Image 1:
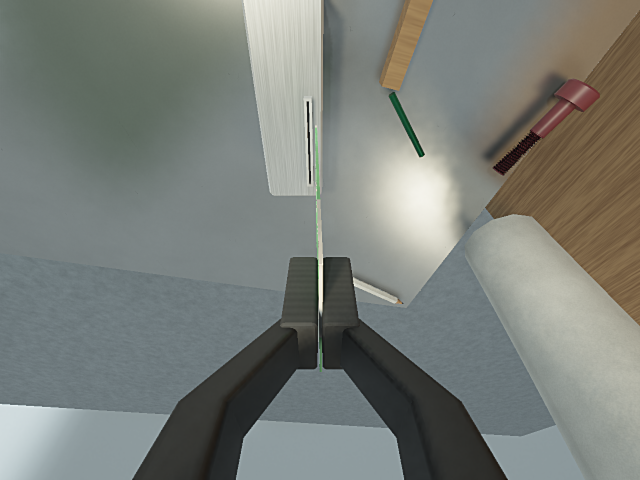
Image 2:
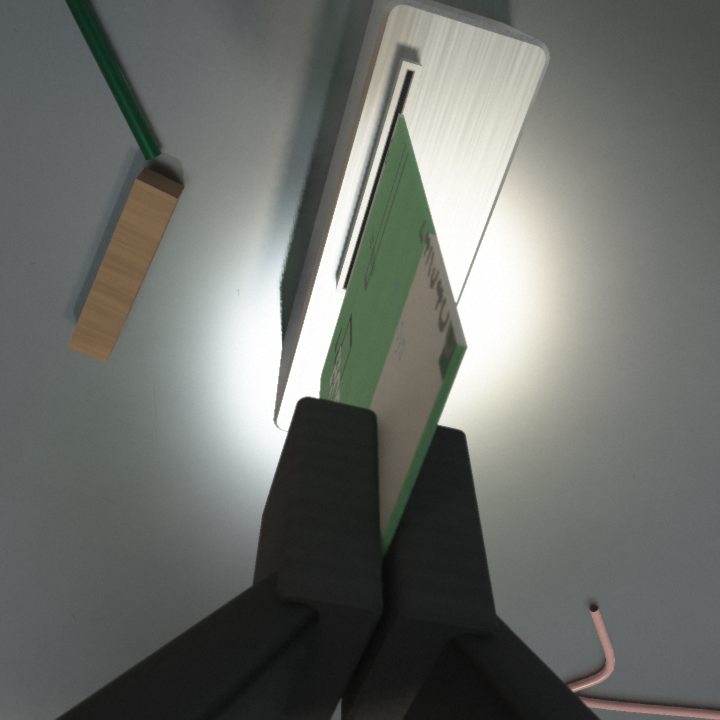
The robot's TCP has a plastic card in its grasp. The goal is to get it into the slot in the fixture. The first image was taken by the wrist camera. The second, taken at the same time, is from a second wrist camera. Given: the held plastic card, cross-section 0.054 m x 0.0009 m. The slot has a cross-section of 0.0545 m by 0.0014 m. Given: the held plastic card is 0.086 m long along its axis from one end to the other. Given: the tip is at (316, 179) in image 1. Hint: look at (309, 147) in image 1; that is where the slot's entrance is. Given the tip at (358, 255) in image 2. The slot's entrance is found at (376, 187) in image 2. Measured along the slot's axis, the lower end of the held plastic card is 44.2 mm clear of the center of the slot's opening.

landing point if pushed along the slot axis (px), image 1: (317, 144)
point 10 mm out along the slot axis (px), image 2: (378, 199)
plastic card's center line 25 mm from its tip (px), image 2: (359, 312)
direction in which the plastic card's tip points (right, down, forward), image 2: [-0.01, -0.48, 0.88]
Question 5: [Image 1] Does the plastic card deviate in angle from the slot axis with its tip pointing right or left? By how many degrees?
1 degree left
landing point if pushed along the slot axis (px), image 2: (352, 189)
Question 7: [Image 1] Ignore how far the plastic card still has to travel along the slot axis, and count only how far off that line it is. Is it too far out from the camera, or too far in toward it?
Too far in toward the camera, 2.3 mm.
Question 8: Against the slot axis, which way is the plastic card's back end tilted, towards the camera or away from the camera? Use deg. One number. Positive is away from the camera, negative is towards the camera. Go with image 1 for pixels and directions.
-1
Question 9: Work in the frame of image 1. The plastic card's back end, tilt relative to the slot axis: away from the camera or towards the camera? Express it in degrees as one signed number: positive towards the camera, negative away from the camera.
+1
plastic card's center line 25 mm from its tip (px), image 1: (317, 206)
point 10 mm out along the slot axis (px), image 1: (308, 154)
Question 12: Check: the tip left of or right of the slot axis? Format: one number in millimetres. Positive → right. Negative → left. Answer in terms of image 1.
+5.2
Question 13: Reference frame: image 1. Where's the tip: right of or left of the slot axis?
right
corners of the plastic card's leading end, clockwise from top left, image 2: (396, 121), (401, 122), (326, 370), (322, 369)
